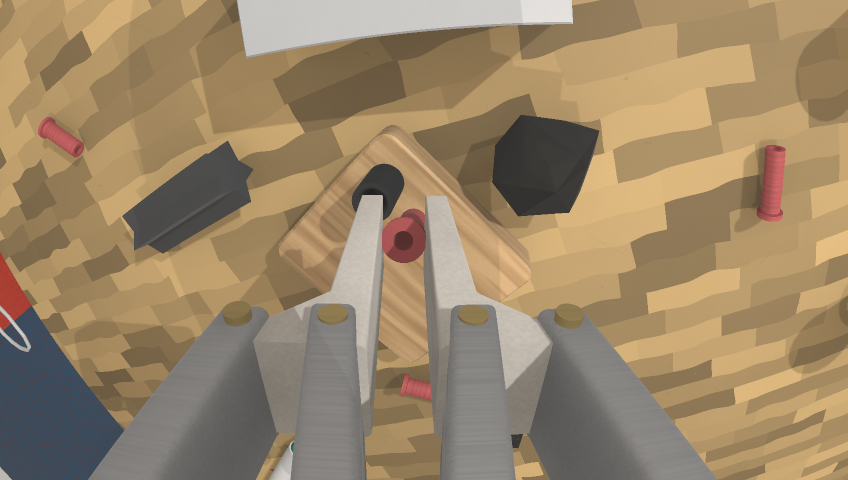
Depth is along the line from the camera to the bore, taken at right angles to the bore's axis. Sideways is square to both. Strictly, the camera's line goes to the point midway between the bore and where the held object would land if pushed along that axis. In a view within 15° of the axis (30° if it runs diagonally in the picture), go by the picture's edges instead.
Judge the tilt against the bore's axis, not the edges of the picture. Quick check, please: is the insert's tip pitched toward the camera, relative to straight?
No
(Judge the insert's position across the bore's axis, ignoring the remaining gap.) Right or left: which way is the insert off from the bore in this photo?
It's off to the right.
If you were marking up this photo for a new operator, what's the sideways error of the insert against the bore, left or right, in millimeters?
Right, 13.8 mm
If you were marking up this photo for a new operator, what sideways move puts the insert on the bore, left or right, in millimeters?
Left, 13.8 mm
